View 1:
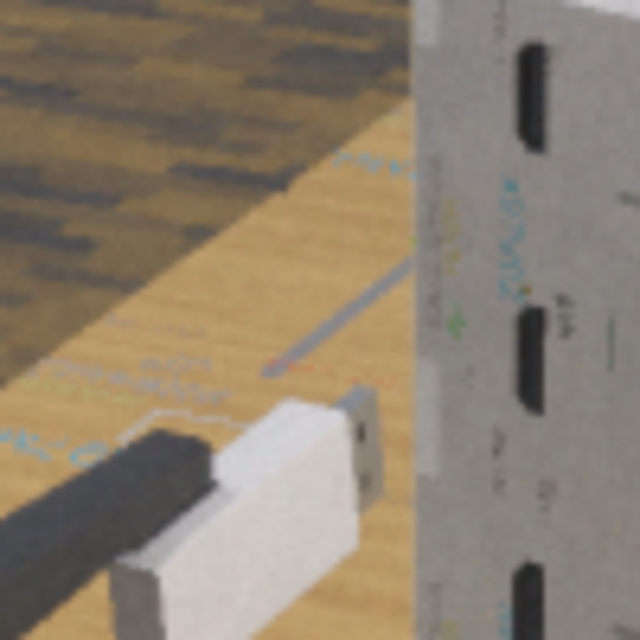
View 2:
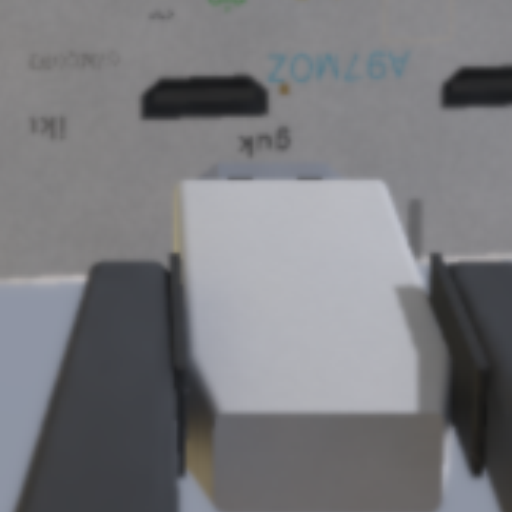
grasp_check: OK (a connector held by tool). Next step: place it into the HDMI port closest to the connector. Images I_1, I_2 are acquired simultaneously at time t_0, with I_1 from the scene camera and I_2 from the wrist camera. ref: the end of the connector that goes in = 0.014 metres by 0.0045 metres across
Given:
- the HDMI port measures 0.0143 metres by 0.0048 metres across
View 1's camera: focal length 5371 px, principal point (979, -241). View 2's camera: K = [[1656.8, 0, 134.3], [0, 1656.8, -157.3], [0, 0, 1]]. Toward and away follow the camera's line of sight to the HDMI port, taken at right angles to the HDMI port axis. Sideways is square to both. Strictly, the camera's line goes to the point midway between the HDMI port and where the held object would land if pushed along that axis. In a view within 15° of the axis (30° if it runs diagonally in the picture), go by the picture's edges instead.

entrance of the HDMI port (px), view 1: (529, 359)
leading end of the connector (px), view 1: (366, 437)
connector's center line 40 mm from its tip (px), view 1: (168, 599)
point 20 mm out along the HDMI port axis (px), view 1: (430, 411)
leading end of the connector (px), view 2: (270, 185)
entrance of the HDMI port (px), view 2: (205, 97)
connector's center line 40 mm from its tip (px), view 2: (318, 416)
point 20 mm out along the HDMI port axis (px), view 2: (238, 150)
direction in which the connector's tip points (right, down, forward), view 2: [0.00, -0.19, 0.98]
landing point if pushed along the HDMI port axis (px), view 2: (211, 94)
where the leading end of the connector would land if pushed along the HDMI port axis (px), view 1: (527, 352)

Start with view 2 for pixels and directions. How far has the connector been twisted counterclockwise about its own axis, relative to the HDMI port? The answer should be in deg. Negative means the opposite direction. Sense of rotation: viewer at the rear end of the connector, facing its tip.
0

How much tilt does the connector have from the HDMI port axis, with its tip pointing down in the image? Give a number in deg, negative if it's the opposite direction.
-4

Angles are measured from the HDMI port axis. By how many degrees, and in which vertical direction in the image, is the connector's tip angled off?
4° up

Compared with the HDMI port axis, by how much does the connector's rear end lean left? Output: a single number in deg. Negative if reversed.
7
